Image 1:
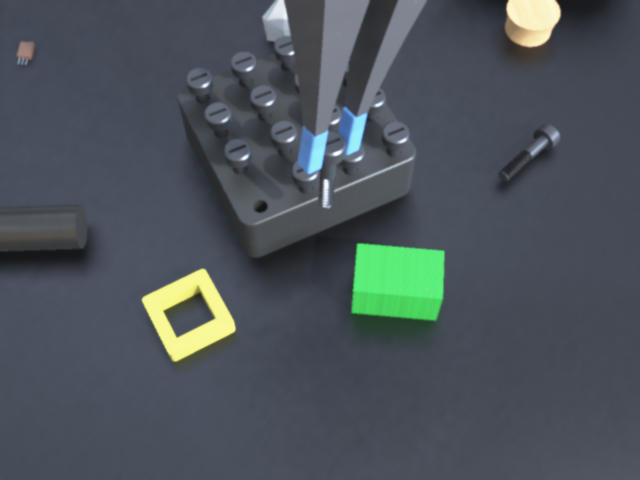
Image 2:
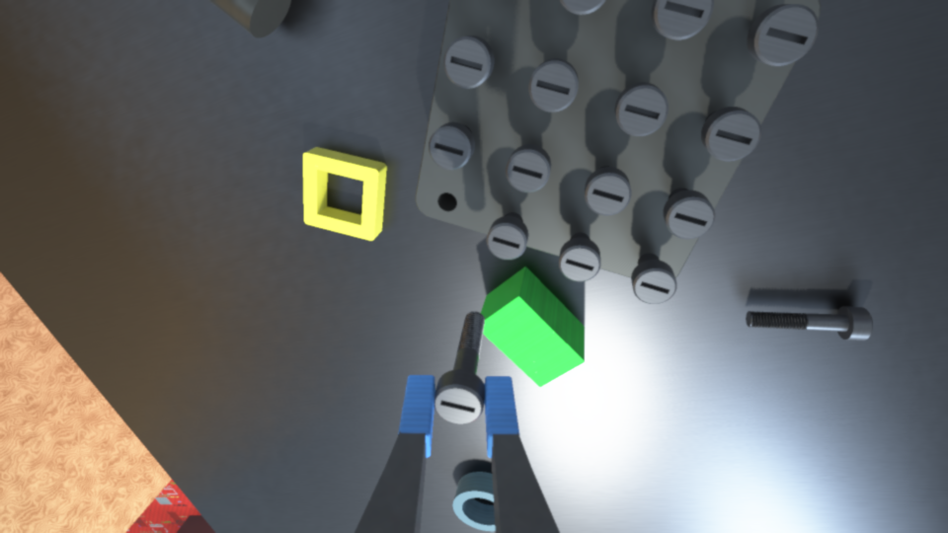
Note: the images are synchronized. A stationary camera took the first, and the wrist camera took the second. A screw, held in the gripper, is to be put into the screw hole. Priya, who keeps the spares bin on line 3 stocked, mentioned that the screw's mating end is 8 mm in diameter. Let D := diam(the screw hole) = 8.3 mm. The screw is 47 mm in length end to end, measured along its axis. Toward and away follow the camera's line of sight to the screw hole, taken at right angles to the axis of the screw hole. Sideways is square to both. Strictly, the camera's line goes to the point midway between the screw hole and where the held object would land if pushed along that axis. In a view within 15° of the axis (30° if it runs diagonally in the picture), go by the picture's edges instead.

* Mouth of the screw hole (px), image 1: x=260, y=206
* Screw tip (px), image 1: x=325, y=202
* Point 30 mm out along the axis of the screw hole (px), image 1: x=256, y=177
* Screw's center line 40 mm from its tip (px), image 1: x=329, y=152
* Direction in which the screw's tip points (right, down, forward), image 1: [-0.04, 0.56, 0.83]
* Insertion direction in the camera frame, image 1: [0.00, 0.48, 0.88]
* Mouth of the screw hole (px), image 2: x=447, y=202
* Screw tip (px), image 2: x=475, y=319
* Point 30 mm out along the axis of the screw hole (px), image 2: x=426, y=232
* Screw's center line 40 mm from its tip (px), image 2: x=461, y=389
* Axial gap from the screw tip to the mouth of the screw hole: 30.5 mm
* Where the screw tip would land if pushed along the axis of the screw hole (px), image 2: x=488, y=279
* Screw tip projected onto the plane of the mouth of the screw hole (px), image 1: x=324, y=231
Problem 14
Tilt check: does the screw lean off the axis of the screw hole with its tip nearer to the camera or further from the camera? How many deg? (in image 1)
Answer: Nearer, 5°
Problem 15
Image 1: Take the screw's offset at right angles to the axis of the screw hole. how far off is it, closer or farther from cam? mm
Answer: closer, 18.1 mm
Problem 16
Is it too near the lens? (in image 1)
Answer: Yes
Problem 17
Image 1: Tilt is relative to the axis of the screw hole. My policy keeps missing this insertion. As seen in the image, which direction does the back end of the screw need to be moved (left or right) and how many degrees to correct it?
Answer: Left, 3 degrees
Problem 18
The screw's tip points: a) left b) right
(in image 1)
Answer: a
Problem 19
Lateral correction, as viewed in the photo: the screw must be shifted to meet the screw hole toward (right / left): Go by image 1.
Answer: Left
